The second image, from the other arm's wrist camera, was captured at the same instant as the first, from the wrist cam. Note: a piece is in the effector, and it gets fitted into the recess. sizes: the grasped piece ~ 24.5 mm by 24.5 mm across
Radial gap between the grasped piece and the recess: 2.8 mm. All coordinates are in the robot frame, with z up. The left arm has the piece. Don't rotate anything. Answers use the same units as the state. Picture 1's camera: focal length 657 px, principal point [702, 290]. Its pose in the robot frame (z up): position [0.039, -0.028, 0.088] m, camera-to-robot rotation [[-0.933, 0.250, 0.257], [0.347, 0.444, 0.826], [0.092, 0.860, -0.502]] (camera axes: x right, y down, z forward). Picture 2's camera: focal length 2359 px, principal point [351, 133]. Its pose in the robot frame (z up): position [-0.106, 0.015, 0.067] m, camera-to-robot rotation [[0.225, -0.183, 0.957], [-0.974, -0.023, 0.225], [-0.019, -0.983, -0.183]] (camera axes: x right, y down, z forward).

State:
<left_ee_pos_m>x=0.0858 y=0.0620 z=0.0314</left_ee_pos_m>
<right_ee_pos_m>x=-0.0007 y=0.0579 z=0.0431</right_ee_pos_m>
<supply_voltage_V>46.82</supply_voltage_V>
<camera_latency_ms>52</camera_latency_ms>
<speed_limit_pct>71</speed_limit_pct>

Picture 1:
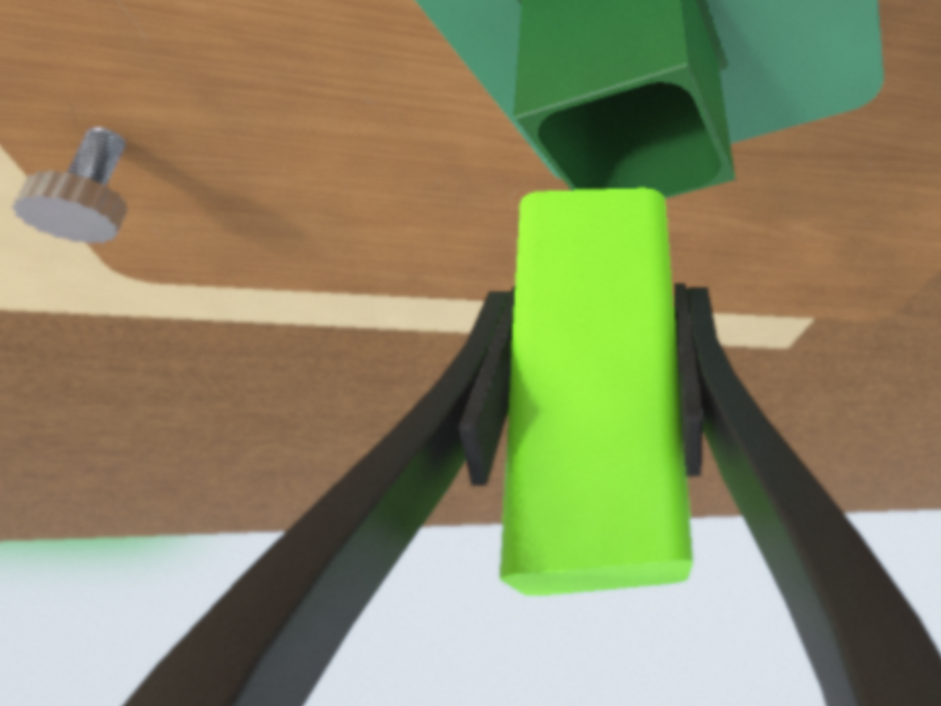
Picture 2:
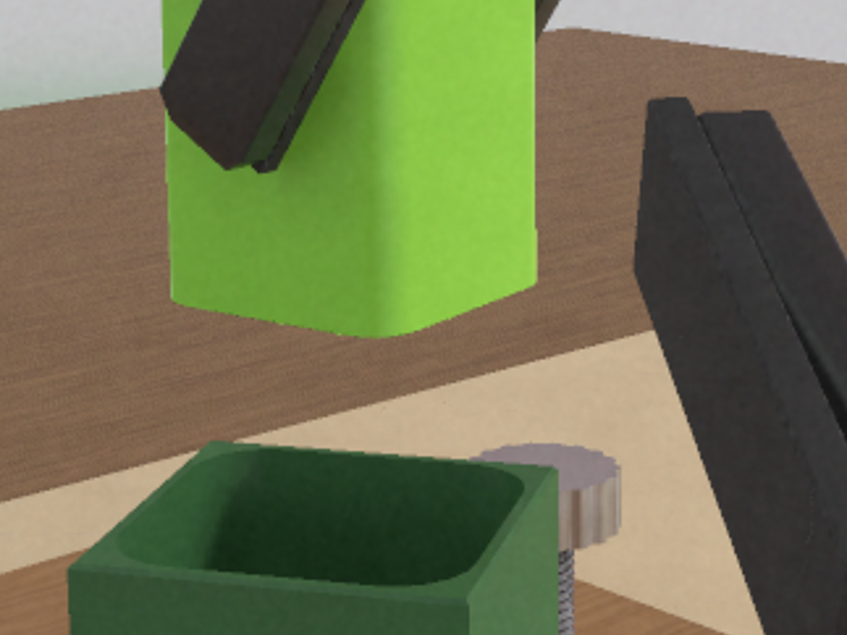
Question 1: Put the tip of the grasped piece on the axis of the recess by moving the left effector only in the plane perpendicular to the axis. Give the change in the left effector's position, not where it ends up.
x=-0.0075 y=0.0011 z=0.0000
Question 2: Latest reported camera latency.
52 ms
